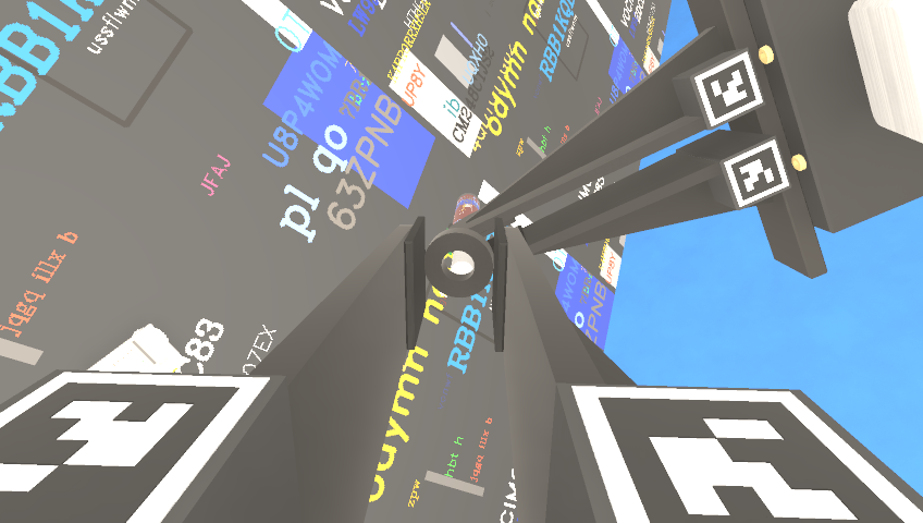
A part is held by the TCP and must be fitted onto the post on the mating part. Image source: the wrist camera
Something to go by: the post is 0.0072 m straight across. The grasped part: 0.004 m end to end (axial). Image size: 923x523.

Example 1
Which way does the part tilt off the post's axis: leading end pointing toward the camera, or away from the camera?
toward

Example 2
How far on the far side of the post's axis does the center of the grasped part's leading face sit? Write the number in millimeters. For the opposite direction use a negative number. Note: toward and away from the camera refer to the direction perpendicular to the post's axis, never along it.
-12

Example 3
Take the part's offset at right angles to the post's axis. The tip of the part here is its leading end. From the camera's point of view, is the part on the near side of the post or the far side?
The near side.

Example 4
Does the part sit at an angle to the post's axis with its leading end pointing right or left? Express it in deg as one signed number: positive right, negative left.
5.6

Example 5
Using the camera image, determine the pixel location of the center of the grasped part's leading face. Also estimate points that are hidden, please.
(460, 259)

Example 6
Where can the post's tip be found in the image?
(461, 272)

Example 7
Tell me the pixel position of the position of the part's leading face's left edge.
(427, 254)

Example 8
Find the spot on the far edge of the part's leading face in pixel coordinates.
(457, 290)

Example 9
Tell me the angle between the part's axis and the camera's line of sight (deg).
23.7

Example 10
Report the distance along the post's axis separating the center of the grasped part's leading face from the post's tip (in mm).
27

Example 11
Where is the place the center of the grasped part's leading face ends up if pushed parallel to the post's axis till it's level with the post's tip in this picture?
(463, 233)

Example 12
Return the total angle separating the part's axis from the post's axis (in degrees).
8.2
